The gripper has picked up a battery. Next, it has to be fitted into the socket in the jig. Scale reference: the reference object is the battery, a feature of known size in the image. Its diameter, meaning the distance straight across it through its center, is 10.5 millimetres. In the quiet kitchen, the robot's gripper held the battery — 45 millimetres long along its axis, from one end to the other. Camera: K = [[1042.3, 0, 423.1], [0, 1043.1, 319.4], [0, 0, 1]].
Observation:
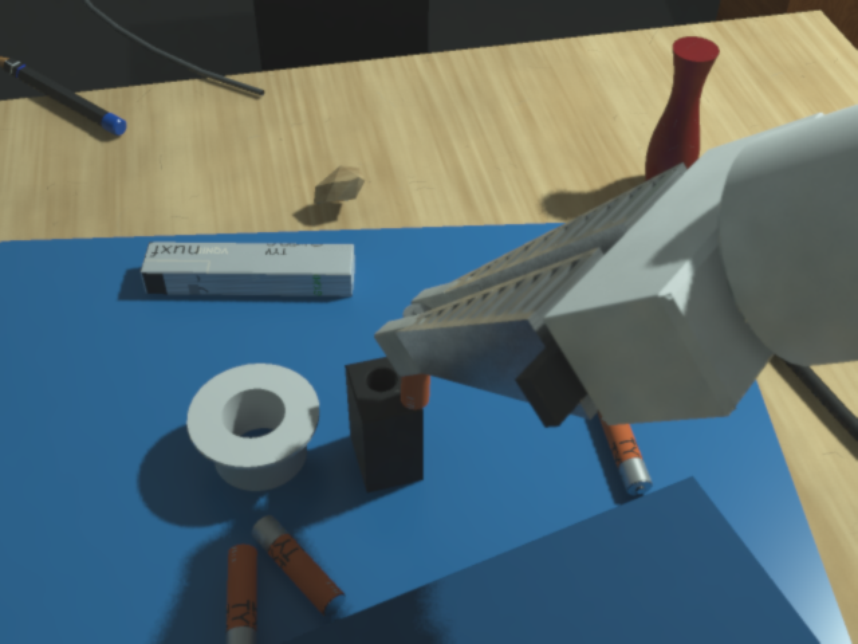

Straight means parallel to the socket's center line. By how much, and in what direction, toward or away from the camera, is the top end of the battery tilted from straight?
2° away from the camera
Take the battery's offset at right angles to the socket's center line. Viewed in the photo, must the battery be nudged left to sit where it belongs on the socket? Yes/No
Yes
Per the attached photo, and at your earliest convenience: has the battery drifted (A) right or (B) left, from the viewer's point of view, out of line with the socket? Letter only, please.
A
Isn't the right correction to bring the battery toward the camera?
No
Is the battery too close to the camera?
Yes.
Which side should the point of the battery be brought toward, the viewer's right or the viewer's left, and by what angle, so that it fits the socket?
The viewer's right, 2°
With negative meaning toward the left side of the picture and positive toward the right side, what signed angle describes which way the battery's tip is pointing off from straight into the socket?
-2°
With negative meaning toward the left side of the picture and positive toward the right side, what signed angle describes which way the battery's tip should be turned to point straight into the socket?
+2°
